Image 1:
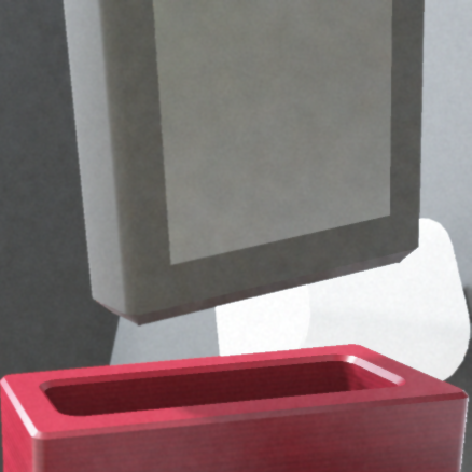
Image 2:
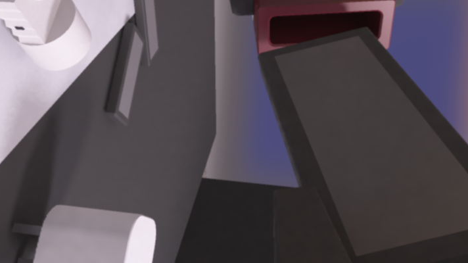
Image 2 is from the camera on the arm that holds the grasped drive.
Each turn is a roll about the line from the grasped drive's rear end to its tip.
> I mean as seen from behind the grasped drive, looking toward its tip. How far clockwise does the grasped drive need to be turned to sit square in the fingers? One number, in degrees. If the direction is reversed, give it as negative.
+9
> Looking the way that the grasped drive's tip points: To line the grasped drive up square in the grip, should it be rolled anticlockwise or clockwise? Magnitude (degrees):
9° clockwise
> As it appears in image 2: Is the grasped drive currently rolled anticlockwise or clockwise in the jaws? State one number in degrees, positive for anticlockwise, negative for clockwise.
+9
